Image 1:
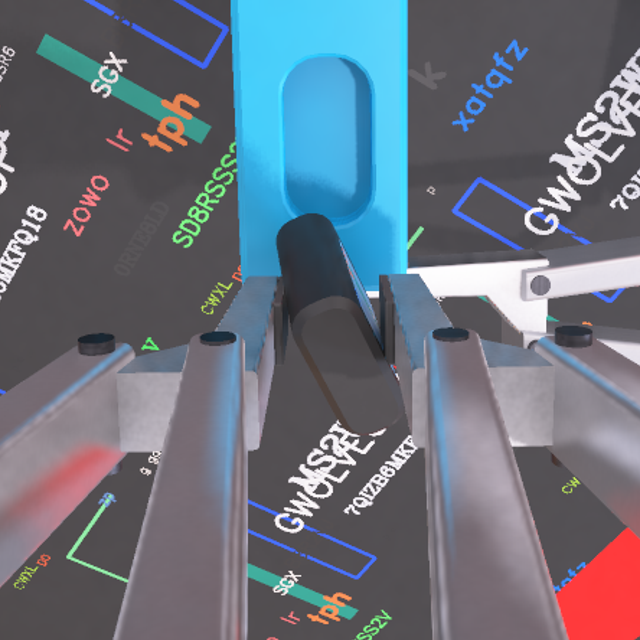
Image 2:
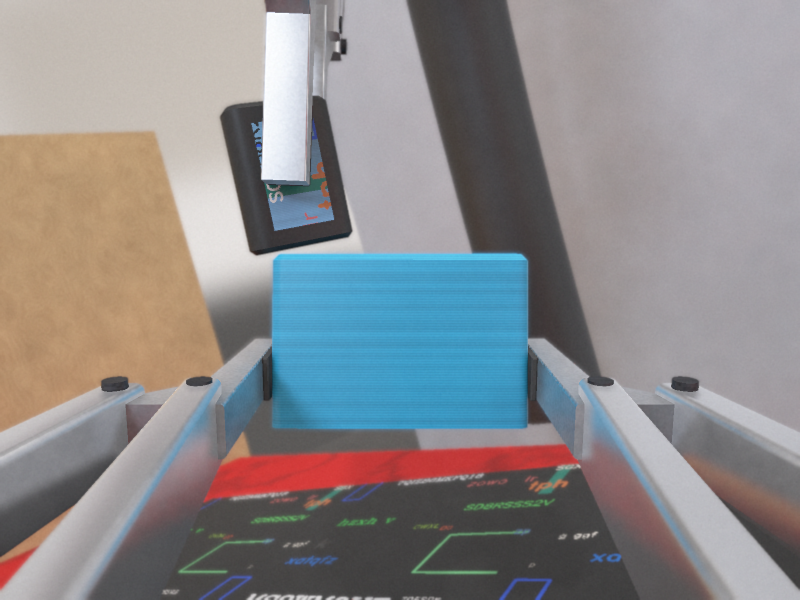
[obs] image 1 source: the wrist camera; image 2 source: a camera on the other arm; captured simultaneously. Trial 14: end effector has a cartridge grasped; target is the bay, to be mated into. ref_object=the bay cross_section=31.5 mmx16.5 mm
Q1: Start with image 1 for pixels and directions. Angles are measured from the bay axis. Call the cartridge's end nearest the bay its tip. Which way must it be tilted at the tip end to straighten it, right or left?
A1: right
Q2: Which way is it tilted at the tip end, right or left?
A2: left
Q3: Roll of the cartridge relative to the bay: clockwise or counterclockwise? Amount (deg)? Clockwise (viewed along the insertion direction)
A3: Counterclockwise, 24°
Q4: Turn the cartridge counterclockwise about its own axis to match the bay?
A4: No
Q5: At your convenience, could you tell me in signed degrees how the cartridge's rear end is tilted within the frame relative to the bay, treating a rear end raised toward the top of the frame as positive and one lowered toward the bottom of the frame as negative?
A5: -11°
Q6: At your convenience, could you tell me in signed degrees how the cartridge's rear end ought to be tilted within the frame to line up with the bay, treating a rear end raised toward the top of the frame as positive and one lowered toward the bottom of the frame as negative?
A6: +11°
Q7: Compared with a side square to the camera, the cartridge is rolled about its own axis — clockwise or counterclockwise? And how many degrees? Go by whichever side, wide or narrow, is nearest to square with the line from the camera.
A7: Counterclockwise, 11°
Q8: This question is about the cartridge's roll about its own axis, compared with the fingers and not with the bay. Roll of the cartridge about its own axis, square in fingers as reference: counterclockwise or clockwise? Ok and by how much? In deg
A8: Counterclockwise, 23°
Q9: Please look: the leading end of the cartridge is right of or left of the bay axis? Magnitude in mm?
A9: Left, 0.6 mm
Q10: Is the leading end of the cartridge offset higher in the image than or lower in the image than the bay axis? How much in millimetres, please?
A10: Lower, 23.9 mm
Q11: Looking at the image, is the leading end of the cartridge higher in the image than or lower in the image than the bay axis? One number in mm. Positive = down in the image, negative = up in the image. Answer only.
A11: 23.9
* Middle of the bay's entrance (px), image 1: x=327, y=143
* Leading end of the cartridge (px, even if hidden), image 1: x=324, y=272
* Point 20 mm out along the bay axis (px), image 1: x=327, y=159
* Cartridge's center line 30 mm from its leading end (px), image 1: x=346, y=355
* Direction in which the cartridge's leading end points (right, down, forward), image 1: [-0.12, -0.39, 0.91]
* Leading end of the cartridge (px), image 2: x=303, y=246
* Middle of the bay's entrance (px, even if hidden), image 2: x=399, y=257
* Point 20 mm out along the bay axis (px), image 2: x=399, y=176
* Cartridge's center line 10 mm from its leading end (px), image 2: x=294, y=206
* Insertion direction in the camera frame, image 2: [0.00, 1.00, 0.00]
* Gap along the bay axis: 2.8 mm
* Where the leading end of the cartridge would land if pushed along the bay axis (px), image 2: x=303, y=258
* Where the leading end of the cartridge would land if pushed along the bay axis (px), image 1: x=324, y=268
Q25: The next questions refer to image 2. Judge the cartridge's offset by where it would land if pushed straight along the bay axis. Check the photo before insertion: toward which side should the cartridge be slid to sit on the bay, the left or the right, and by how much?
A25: The right, 23.7 mm
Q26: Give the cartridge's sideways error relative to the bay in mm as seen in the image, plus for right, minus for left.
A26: -23.7 mm
